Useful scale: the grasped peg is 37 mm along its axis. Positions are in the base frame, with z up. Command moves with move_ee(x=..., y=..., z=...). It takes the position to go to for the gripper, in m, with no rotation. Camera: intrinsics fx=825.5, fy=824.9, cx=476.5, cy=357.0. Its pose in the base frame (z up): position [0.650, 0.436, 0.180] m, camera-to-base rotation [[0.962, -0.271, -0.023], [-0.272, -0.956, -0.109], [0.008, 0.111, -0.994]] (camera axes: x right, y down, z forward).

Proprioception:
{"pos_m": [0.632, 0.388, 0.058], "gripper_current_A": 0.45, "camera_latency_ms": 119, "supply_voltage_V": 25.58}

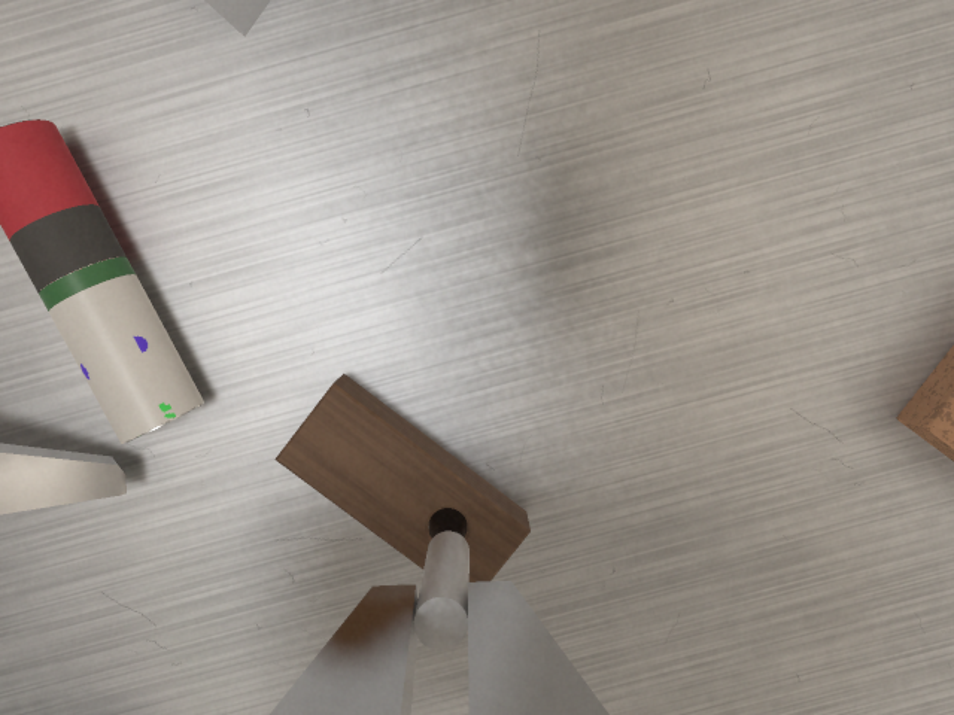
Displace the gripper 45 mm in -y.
move_ee(x=0.632, y=0.343, z=0.058)
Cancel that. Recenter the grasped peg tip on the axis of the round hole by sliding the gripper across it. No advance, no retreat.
move_ee(x=0.631, y=0.388, z=0.058)
